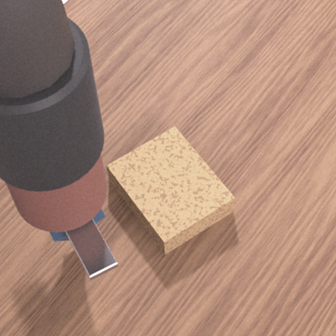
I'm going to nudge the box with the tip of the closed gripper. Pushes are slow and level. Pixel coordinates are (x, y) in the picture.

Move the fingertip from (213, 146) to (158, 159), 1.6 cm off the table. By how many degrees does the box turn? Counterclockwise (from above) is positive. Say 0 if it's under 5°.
28
